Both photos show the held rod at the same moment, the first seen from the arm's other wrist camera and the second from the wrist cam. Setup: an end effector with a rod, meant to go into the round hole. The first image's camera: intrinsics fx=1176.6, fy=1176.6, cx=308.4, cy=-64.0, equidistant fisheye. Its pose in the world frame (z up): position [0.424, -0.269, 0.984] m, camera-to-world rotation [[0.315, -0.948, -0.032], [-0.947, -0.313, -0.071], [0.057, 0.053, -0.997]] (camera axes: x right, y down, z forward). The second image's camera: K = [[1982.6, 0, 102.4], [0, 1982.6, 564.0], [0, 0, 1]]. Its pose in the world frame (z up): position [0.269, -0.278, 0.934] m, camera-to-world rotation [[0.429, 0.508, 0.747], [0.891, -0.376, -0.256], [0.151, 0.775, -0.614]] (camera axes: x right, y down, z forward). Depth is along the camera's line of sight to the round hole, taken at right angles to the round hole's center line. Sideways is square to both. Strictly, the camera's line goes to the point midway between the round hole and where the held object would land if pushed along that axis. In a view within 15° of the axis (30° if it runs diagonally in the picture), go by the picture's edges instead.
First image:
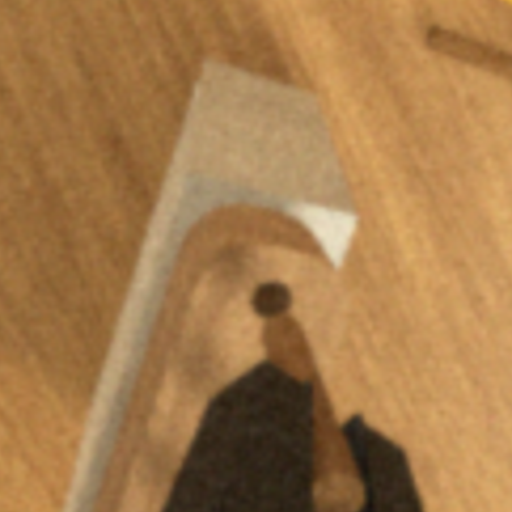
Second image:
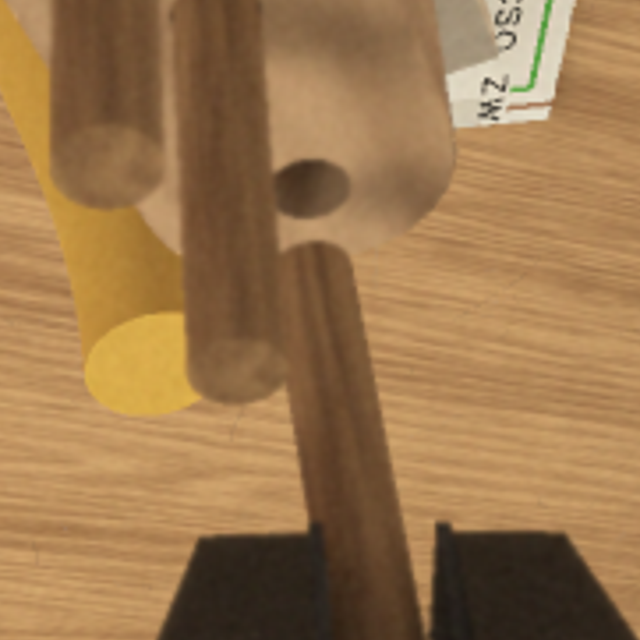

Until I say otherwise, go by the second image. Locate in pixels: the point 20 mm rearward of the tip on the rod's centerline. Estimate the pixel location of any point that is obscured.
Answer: [351, 498]
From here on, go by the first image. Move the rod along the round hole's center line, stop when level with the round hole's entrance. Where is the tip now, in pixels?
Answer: [270, 307]
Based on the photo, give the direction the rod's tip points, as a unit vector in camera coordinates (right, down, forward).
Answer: [-0.15, -0.07, 0.99]
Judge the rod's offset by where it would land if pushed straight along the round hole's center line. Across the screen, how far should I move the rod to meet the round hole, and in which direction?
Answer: 0.6 mm to the right
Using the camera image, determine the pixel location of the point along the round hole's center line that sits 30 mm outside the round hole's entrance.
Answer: [317, 399]
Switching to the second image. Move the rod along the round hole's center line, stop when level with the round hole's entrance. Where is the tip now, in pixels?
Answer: [301, 180]
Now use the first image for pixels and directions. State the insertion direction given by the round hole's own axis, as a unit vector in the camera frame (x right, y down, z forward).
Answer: [-0.21, -0.10, 0.97]
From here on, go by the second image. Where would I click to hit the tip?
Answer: [310, 270]
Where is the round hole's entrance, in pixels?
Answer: [309, 189]
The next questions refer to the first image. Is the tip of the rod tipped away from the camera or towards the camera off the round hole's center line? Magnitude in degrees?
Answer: 3° away
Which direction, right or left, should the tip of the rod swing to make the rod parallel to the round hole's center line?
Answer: Left
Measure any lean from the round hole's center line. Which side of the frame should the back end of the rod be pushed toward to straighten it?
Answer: Right
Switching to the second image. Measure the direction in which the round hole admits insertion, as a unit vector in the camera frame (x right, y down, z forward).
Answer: [-0.01, -0.82, 0.57]
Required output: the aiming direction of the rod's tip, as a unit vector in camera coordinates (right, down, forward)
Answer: [-0.07, -0.81, 0.58]
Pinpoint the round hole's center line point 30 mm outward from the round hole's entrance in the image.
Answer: [340, 527]
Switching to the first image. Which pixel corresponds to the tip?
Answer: [281, 333]
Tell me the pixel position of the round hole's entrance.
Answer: [271, 300]
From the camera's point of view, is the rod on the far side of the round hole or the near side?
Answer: The far side
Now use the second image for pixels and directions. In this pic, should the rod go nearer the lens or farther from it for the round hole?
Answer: Farther
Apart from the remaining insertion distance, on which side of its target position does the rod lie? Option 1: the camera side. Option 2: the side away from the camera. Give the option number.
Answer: 1
